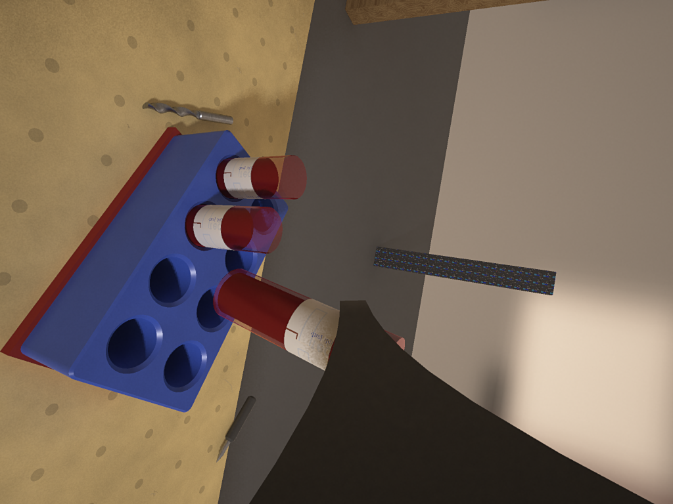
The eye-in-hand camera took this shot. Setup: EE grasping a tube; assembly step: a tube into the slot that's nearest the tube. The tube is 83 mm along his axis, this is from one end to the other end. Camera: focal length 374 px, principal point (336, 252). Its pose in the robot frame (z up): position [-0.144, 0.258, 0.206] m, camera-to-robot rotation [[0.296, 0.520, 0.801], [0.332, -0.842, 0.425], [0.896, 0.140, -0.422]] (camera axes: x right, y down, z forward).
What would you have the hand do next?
Swing the tube's back end 11° toward the top of the picture and 5° toward the viewer, pivoting on its leading end. Then push it straight in.

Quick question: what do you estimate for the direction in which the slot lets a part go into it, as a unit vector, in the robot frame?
[0.10, 0.00, -0.99]

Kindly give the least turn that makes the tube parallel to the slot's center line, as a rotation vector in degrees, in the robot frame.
[-9, -8, -1]

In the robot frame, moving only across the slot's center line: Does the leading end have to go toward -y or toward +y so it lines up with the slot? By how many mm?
0 mm
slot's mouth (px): (173, 280)
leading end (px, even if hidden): (231, 291)
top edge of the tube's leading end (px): (240, 270)
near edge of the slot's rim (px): (153, 276)
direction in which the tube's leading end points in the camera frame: [-0.84, -0.29, 0.45]
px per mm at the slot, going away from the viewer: 1.6
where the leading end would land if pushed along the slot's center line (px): (173, 280)
